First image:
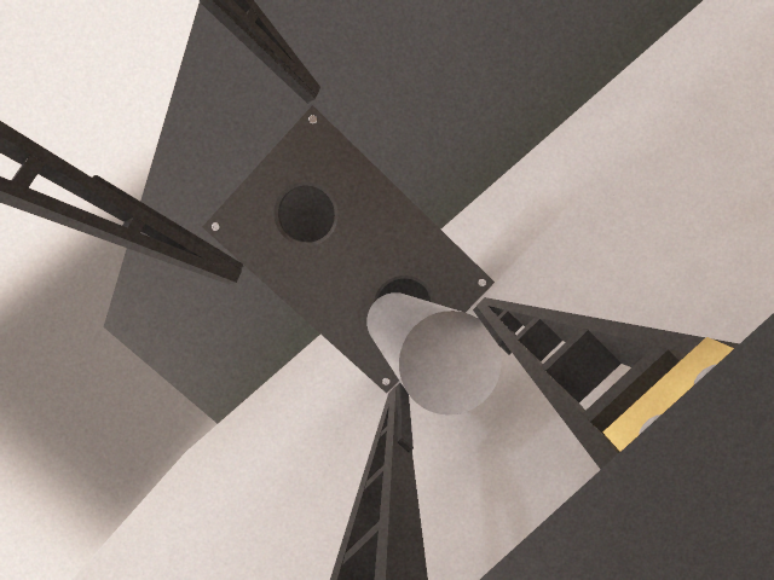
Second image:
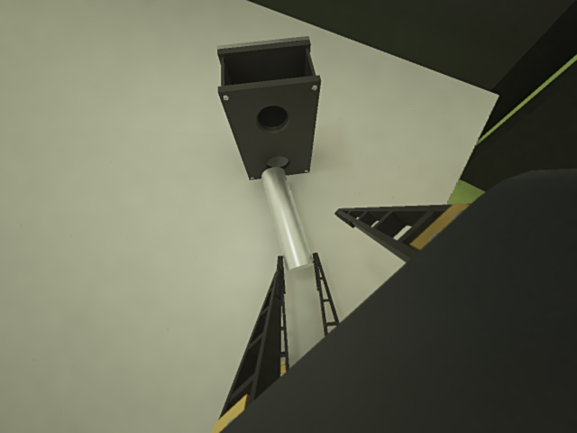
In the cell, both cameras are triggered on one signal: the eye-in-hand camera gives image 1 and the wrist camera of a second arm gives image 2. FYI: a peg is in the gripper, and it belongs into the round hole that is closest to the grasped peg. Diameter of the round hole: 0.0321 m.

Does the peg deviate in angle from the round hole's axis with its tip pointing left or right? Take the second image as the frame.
left
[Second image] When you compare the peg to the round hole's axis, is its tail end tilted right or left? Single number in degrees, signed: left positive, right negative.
-7.8
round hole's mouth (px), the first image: (404, 306)
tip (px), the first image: (395, 321)
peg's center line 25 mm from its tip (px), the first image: (401, 326)
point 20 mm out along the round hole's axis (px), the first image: (406, 312)
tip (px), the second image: (273, 174)
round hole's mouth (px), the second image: (278, 165)
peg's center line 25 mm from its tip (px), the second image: (277, 190)
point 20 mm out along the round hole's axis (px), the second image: (279, 177)
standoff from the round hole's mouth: 14 mm
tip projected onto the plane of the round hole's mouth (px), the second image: (272, 165)
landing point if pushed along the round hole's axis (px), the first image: (394, 316)
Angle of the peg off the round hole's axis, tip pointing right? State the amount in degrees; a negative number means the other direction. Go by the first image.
-5.2
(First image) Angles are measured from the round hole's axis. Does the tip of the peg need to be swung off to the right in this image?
Yes.
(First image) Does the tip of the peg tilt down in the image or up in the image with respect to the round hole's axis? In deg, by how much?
down, 5.8°
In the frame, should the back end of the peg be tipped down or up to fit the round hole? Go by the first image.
down
